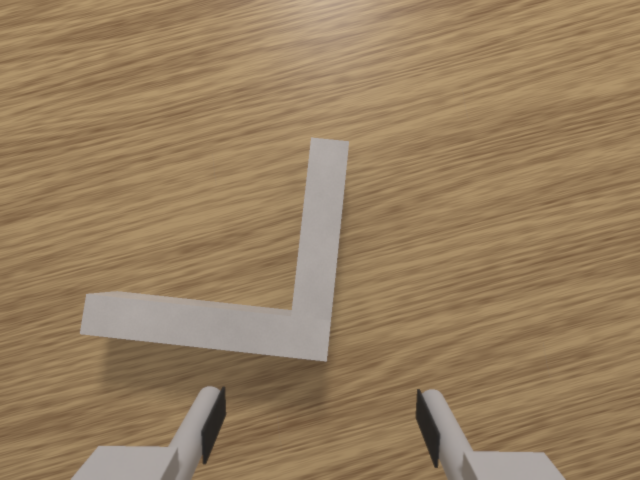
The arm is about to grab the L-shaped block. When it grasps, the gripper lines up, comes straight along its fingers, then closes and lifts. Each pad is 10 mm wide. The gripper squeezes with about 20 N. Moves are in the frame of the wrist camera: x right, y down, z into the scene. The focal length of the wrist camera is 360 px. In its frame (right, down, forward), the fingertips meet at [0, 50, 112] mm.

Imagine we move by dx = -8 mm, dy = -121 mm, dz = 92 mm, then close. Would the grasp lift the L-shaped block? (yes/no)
no
